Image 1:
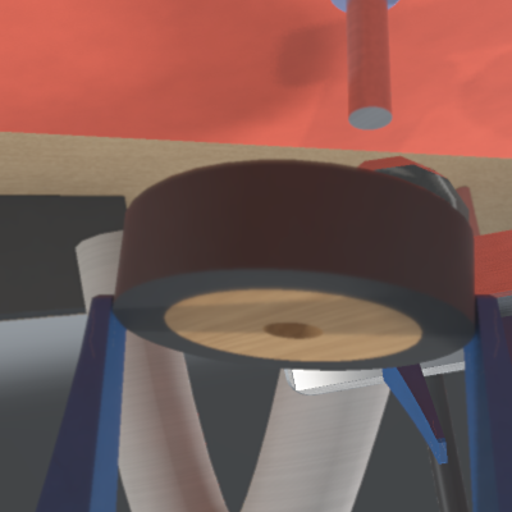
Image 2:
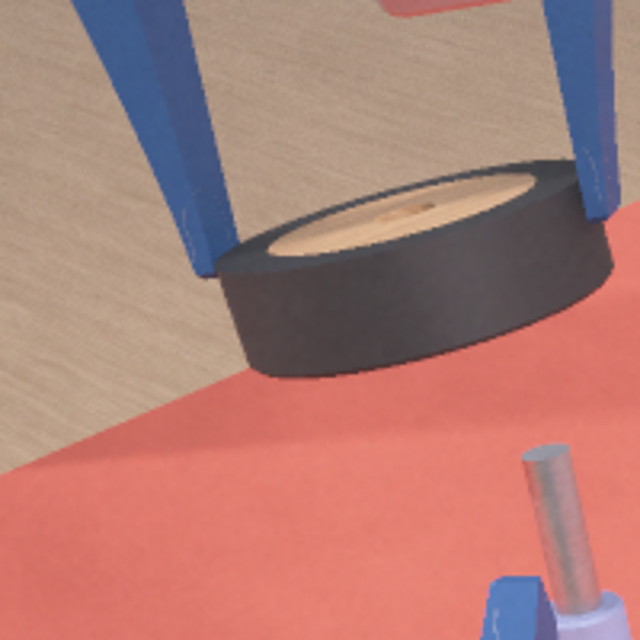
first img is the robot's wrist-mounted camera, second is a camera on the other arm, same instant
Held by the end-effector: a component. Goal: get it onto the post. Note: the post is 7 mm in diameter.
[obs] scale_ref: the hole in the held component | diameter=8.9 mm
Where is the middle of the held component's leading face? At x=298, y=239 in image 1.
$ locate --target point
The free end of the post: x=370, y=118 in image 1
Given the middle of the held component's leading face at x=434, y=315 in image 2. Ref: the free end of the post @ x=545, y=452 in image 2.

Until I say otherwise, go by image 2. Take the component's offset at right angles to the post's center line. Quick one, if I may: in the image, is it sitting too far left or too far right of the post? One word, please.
left

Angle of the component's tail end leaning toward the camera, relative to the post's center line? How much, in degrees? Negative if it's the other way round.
-1

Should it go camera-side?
Yes.

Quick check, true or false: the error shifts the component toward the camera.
False

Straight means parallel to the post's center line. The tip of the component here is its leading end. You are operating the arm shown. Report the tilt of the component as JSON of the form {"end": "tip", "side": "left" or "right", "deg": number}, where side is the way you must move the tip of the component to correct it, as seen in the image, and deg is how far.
{"end": "tip", "side": "left", "deg": 3}
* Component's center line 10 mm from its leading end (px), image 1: x=294, y=302
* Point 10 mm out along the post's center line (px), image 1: x=372, y=175
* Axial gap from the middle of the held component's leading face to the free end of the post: 21 mm
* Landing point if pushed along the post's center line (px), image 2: x=468, y=459
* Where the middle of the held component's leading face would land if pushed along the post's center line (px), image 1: x=298, y=115

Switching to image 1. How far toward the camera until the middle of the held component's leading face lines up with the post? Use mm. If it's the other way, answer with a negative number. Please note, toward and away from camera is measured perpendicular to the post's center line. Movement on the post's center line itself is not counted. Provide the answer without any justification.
-2

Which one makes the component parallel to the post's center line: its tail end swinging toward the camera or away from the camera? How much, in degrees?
0 deg
